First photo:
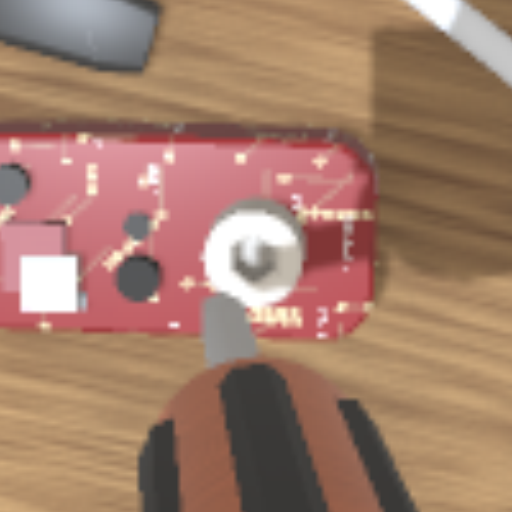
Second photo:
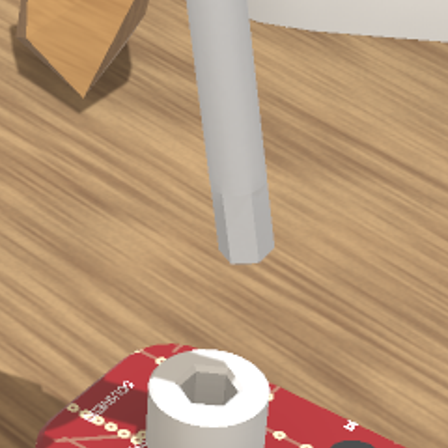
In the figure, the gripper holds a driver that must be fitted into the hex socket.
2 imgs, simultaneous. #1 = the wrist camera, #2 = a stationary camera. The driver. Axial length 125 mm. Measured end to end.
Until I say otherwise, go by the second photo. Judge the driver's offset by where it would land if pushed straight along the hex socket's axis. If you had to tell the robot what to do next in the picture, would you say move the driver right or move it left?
I'd say move it left.
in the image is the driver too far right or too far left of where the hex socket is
too far right
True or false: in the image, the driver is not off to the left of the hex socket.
True
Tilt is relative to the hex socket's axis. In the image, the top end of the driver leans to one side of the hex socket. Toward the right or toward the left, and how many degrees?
Toward the left, 10°
